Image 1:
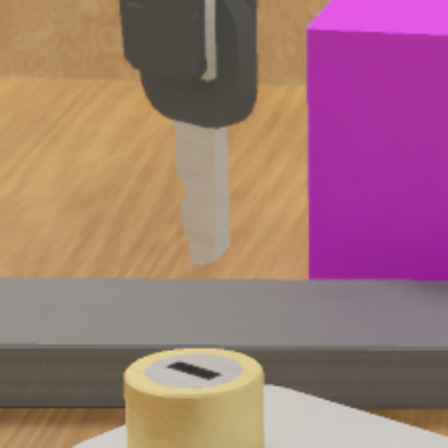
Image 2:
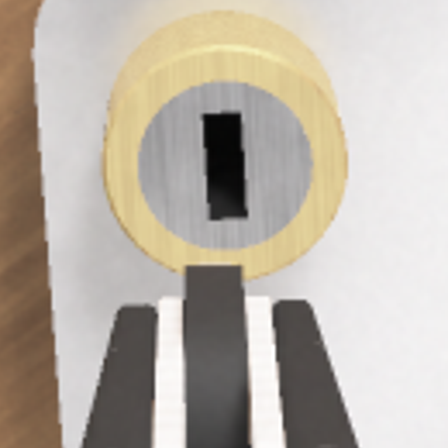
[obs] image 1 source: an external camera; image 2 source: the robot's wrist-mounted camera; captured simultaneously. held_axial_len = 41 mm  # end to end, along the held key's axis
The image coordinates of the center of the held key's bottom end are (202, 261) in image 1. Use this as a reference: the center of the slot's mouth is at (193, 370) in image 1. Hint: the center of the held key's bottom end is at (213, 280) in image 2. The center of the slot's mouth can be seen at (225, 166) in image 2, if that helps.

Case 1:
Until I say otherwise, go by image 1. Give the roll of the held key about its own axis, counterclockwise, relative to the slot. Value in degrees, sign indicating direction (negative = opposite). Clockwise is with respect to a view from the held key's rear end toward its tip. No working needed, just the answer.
-2
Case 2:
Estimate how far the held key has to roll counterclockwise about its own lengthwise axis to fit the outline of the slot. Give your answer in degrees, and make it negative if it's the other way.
2
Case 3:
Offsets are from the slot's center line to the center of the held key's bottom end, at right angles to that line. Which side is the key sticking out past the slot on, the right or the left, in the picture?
right
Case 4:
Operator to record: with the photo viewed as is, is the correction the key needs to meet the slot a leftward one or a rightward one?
Leftward
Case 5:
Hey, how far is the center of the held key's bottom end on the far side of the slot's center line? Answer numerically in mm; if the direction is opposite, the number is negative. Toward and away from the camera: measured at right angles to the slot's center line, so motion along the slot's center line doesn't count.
-3
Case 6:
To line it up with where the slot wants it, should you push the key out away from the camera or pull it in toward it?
Push out
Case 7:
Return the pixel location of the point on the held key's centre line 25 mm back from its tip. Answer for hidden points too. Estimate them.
(198, 95)
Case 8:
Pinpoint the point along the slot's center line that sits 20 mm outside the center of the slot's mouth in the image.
(190, 243)
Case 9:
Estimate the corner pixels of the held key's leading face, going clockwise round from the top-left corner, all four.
(189, 262), (202, 257), (215, 261), (201, 265)
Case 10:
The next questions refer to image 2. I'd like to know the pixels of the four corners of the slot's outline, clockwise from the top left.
(202, 113), (241, 111), (247, 217), (208, 220)
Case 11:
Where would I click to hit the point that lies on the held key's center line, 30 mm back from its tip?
(218, 437)
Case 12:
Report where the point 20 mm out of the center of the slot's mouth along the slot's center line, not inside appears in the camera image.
(229, 241)
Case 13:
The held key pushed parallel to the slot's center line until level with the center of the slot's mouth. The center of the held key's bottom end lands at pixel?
(211, 208)
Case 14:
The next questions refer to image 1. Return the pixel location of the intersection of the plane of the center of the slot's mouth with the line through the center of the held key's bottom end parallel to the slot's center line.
(205, 378)
